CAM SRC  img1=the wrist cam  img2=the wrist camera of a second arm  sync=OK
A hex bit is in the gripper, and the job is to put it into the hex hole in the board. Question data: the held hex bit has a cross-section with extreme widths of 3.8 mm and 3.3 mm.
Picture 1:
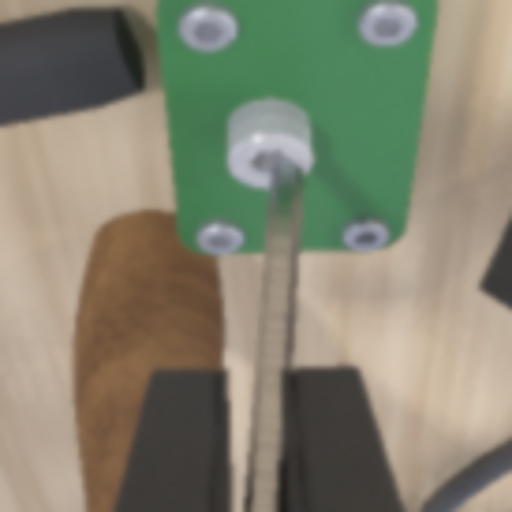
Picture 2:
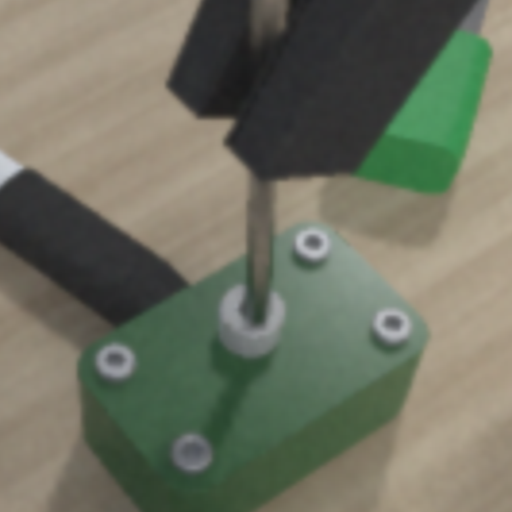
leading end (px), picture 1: x=287, y=169
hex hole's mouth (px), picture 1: x=270, y=164
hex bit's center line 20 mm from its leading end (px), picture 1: x=277, y=322
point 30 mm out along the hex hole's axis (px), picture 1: x=280, y=409
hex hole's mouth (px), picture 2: x=252, y=308
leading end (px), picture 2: x=257, y=318
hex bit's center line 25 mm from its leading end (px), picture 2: x=262, y=193
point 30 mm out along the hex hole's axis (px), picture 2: x=271, y=168
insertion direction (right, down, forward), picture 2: [0.00, 0.49, 0.87]
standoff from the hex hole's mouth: 0 mm
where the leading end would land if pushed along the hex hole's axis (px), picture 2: x=257, y=319
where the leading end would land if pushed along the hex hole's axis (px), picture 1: x=287, y=167
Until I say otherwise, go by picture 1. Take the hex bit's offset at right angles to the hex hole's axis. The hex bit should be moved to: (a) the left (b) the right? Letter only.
a
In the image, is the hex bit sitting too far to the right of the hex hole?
Yes
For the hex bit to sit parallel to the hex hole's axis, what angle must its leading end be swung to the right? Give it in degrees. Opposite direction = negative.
-6
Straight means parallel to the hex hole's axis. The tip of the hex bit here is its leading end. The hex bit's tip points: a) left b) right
b
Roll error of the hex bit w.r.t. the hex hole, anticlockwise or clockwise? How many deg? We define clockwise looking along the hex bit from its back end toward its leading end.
Unclear from this view: probably between 20° clockwise and 19° anticlockwise. A closer look or another angle would help.
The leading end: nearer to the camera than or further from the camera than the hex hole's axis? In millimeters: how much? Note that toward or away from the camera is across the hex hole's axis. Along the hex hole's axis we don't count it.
1 mm further
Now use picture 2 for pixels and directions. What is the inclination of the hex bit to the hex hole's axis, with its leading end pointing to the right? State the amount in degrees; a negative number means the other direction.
+4
